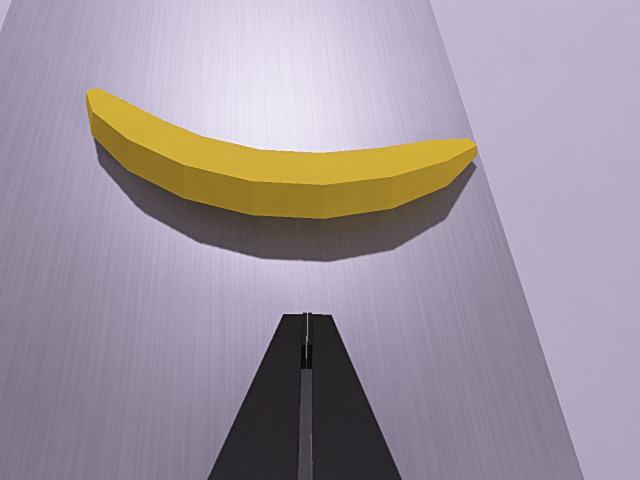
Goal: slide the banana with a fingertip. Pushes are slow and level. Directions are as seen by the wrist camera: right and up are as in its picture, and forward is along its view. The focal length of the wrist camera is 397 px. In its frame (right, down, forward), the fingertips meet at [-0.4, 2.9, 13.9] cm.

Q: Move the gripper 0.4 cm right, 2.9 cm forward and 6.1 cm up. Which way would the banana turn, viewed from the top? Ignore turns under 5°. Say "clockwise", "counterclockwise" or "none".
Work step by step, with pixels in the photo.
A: The push goes from [307, 324] to [318, 166].
In the photo, it goes mostly up.
The center of mass is at [264, 165].
The push's line passes right of the center of mass.
Pushing up, right of the center of mass, turns it counterclockwise.
Answer: counterclockwise
